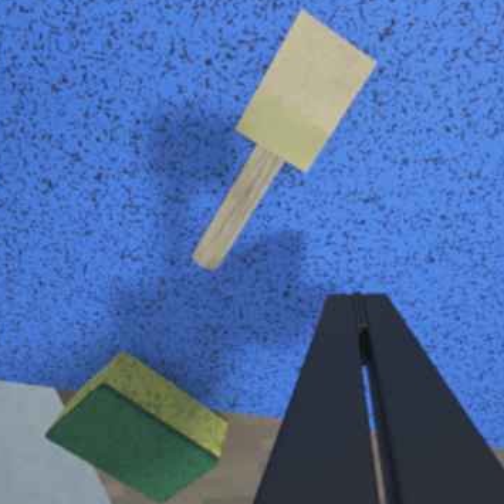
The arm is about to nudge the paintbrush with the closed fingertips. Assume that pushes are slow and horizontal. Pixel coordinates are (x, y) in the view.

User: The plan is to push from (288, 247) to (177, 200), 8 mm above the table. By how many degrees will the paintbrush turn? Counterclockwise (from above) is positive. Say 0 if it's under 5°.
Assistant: -30
